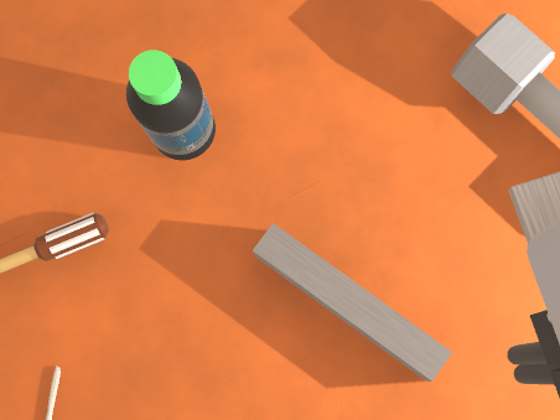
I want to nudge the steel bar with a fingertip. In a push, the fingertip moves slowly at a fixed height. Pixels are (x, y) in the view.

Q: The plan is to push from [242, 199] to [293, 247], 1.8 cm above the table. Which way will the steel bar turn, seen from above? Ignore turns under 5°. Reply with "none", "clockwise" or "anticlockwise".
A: none
